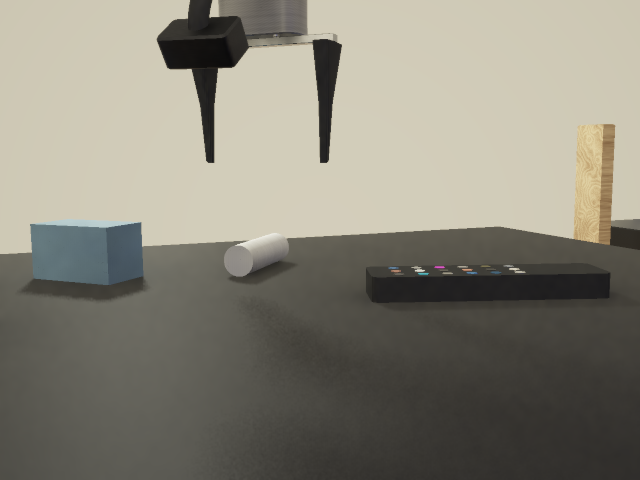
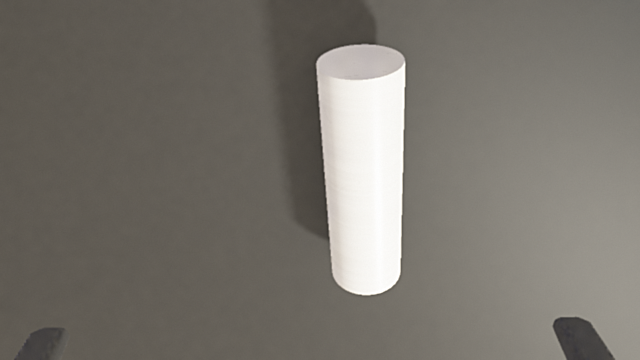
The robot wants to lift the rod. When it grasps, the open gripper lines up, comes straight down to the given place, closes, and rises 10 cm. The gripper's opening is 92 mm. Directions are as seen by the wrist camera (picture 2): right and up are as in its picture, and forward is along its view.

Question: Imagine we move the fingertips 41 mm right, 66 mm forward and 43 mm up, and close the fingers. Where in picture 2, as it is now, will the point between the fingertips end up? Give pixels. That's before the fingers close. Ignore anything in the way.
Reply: (448, 133)

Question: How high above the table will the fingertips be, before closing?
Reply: 10 mm

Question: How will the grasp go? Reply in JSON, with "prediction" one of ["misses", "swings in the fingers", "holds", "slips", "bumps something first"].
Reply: {"prediction": "holds"}

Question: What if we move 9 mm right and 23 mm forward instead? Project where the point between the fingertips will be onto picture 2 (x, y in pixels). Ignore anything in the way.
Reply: (352, 301)

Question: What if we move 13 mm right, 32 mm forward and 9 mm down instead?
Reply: (366, 329)

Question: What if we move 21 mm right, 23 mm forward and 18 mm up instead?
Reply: (402, 223)

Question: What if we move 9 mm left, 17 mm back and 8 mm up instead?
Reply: (256, 310)

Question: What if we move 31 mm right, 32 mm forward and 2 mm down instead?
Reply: (437, 302)

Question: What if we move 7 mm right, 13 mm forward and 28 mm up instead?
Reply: (344, 180)
